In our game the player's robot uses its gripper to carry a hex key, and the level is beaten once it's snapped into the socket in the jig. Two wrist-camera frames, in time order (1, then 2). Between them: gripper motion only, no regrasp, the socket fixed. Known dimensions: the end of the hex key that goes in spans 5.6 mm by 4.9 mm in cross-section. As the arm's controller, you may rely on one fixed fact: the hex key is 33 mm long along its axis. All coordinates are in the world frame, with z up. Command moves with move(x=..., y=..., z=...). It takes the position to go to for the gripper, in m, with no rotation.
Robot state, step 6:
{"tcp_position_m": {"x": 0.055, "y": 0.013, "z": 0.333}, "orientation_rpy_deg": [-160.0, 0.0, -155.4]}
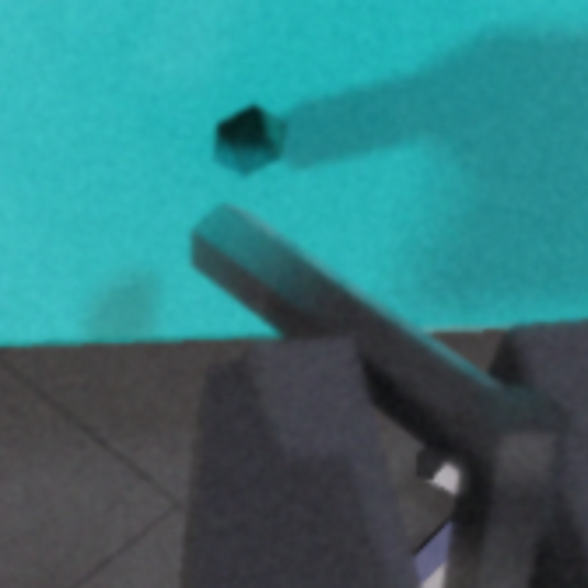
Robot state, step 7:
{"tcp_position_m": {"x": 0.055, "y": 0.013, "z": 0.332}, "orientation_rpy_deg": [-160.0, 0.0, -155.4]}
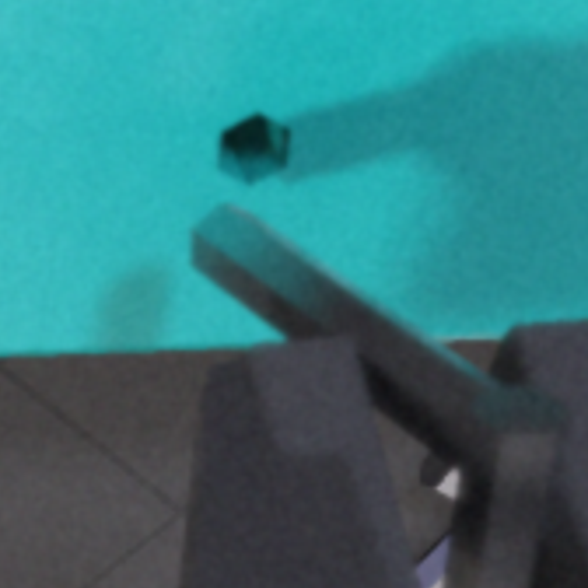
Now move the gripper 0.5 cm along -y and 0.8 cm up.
move(x=0.055, y=0.008, z=0.340)
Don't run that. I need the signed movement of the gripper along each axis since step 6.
{"x": 0.000, "y": 0.000, "z": -0.001}
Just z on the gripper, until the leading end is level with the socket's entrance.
move(x=0.055, y=0.013, z=0.323)
